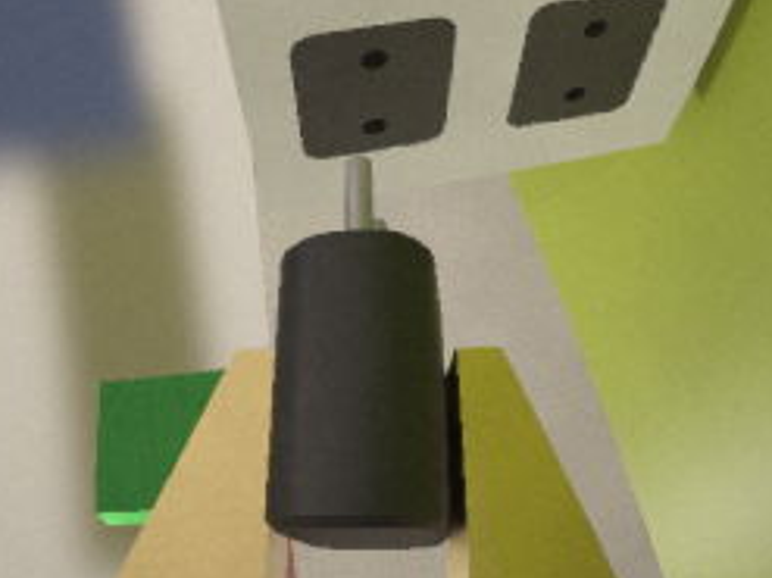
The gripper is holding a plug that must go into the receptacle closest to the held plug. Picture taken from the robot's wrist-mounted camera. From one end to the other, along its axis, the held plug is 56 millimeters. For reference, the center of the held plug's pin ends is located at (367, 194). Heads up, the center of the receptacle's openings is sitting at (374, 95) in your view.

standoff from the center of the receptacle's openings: 19.0 mm
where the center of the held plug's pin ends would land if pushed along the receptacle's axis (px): (348, 107)
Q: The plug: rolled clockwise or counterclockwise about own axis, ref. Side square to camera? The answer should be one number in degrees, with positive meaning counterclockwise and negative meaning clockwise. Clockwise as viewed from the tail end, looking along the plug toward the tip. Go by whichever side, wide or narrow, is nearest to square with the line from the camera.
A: +8
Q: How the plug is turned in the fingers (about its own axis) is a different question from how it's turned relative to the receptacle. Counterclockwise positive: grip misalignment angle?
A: +8°
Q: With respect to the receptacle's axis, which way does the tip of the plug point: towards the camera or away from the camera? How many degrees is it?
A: 3° away
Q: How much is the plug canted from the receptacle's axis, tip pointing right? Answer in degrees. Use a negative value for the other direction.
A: +10
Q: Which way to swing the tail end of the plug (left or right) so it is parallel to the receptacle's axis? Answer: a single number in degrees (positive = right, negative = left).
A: +10
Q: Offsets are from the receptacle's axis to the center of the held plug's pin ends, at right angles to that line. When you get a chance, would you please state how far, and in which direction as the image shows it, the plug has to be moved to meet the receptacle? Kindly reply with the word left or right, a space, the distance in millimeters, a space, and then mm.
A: right 5.3 mm
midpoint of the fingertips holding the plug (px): (369, 365)
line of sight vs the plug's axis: 57°
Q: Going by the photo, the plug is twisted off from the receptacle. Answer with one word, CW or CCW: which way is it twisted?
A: CCW
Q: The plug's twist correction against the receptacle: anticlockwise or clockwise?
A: The twist correction is clockwise.
